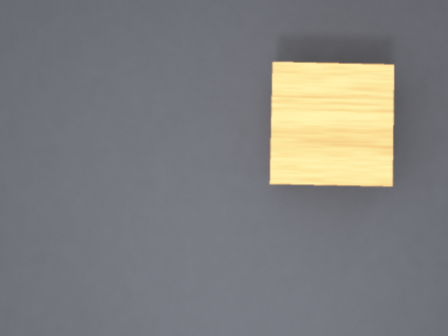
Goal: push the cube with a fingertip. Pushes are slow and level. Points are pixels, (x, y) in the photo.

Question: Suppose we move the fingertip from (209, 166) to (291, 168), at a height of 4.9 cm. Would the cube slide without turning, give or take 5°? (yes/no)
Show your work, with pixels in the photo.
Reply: In the photo, it goes mostly right.
The center of mass is at (329, 126).
The push's line passes below the center of mass.
Pushing right, below the center of mass, turns it counterclockwise.
Answer: no
